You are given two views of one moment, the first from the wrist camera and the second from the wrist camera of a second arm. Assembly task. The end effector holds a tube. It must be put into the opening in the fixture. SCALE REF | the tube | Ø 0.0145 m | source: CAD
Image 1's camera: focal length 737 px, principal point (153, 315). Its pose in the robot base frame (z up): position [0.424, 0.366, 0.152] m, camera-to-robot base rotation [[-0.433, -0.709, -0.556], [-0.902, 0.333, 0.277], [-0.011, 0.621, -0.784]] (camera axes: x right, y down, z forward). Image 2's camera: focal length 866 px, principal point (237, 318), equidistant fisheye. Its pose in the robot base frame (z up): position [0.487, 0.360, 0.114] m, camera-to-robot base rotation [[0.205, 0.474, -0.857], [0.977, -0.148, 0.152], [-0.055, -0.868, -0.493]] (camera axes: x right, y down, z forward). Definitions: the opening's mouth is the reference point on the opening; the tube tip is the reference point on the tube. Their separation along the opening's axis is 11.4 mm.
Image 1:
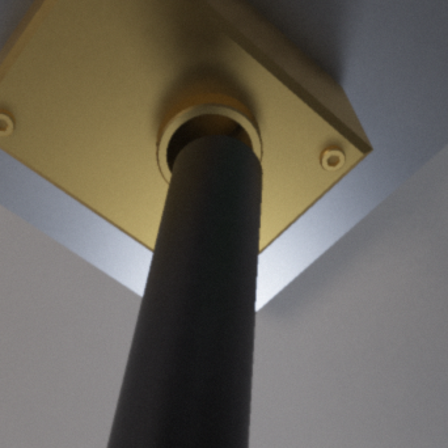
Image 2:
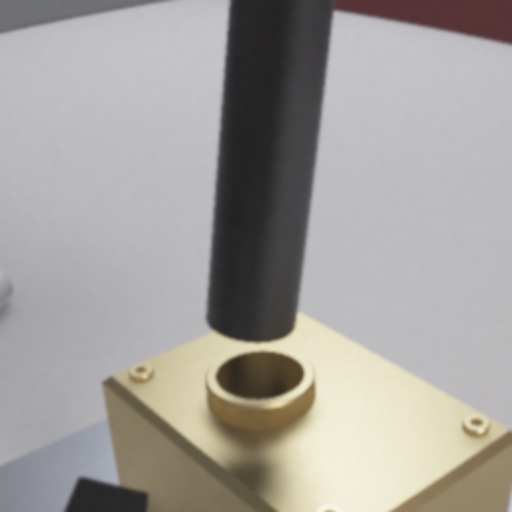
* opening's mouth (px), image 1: (209, 155)
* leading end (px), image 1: (217, 176)
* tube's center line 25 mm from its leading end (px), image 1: (203, 270)
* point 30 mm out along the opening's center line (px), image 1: (219, 250)
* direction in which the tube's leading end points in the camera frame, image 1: [0.14, -0.65, 0.75]
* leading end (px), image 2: (250, 320)
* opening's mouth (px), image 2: (260, 374)
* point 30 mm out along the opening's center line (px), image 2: (251, 207)
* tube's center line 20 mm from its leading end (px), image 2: (262, 202)
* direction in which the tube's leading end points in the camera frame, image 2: [-0.08, 0.87, 0.48]
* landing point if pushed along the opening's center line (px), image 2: (254, 380)
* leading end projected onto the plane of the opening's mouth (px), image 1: (213, 145)
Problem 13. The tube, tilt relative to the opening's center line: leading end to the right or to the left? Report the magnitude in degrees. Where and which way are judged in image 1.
right, 8°
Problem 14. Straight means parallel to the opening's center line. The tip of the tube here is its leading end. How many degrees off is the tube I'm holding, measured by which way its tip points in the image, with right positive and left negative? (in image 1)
8°
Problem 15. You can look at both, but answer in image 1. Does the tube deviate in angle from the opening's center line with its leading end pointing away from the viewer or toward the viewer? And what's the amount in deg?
toward, 1°
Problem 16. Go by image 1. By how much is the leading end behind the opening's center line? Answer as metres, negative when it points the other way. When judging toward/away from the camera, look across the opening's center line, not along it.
-0.0018
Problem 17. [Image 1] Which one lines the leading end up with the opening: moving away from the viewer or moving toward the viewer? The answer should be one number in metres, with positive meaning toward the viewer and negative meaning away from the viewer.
-0.0018
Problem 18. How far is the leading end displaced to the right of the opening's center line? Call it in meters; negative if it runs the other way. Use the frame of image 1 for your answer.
0.0009
